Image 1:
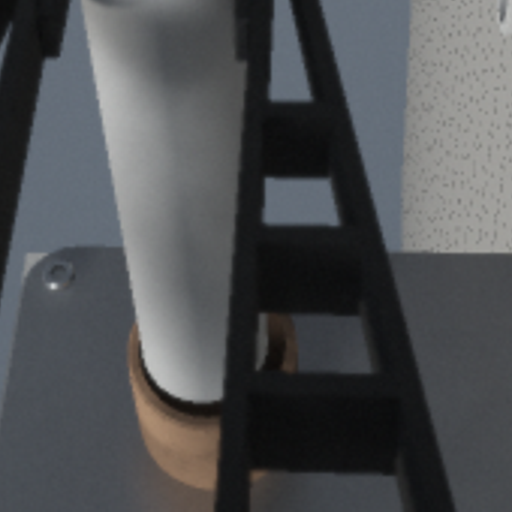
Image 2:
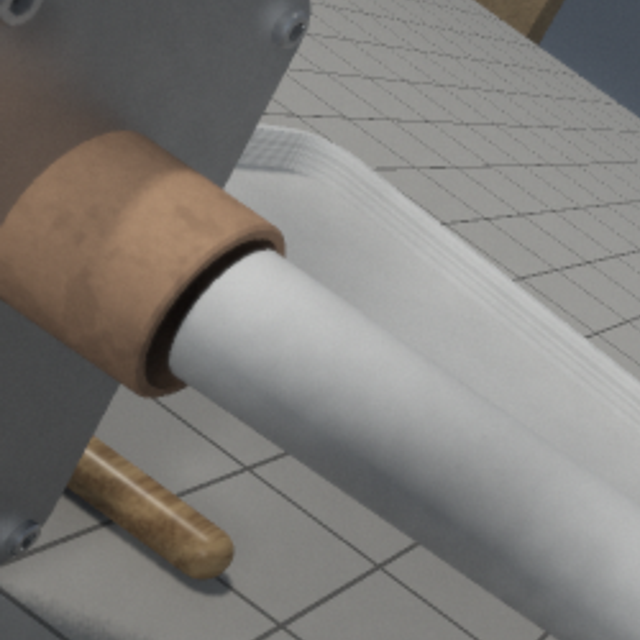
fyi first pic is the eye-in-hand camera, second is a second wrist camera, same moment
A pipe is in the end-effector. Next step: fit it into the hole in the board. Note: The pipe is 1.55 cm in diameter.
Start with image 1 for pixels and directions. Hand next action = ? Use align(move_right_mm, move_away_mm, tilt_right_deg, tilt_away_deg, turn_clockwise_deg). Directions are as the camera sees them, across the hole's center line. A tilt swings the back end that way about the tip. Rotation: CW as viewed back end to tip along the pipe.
align(0.8, -0.1, 0, 0, 0)
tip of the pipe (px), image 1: (205, 341)
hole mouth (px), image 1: (212, 346)
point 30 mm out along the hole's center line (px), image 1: (196, 211)
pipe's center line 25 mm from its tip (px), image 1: (191, 229)
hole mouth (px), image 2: (214, 314)
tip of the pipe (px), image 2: (227, 314)
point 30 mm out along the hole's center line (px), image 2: (460, 485)
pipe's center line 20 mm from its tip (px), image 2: (392, 428)
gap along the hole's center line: 1 mm
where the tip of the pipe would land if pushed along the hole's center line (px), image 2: (217, 307)
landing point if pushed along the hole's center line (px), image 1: (205, 346)

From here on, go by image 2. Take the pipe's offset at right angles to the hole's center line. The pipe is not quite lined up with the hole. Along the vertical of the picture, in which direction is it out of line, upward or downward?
Upward
